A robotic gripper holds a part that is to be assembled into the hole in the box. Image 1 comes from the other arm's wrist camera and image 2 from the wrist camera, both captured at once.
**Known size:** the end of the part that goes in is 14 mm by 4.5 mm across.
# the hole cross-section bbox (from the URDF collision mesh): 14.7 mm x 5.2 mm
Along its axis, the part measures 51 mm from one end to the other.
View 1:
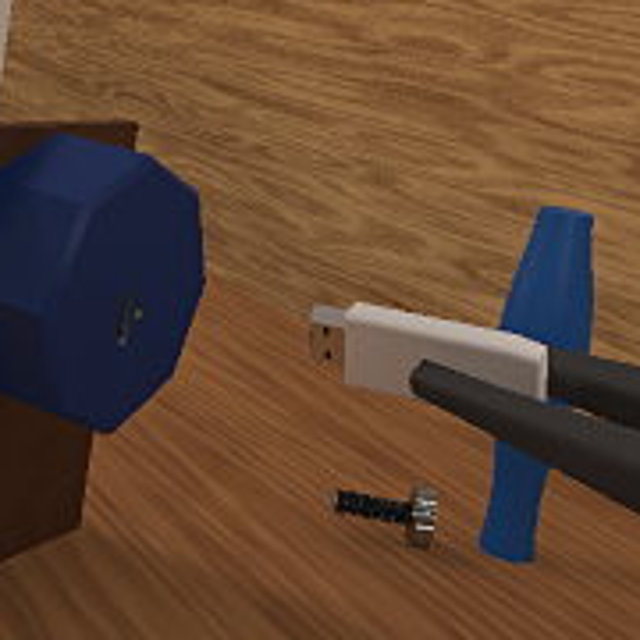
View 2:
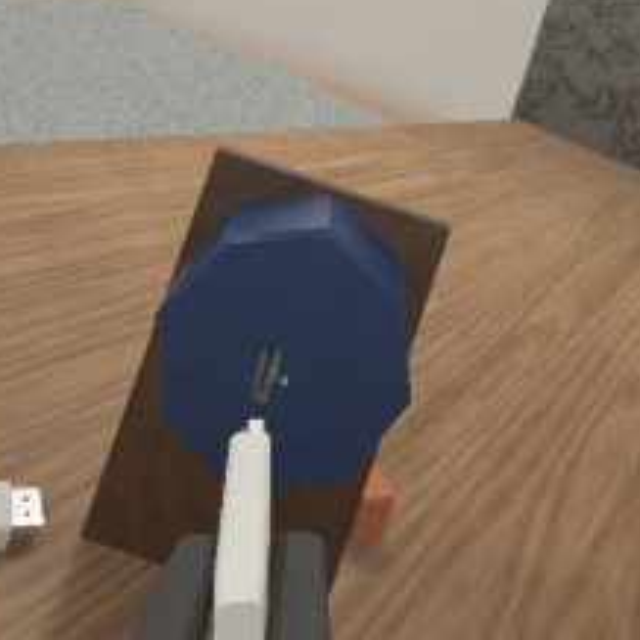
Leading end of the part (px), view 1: [313, 334]
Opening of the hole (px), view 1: [125, 316]
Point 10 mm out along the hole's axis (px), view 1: [158, 327]
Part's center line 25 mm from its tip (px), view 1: [420, 358]
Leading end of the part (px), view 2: [251, 454]
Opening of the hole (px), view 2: [266, 374]
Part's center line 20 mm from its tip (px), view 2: [247, 519]
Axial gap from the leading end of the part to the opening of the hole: 51.4 mm
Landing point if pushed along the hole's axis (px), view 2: [277, 335]
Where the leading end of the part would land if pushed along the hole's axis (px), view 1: [130, 277]
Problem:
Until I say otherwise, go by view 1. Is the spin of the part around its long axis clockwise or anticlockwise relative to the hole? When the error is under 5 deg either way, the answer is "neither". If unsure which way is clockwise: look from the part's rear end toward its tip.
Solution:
Anticlockwise
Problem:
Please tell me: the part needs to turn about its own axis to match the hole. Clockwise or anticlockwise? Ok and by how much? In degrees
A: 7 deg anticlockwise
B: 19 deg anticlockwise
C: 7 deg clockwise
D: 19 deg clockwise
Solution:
D
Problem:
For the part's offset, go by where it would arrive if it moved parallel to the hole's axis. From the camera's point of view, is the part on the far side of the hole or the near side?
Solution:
The near side
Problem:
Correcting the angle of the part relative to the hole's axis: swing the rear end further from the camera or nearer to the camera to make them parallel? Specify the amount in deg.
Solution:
Nearer, 3 deg
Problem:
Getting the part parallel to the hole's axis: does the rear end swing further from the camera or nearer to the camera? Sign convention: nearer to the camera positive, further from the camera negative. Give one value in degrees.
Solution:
+3
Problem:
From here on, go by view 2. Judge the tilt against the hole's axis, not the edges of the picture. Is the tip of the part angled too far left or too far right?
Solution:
Too far left
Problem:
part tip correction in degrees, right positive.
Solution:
5
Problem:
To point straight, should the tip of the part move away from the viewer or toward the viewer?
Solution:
toward
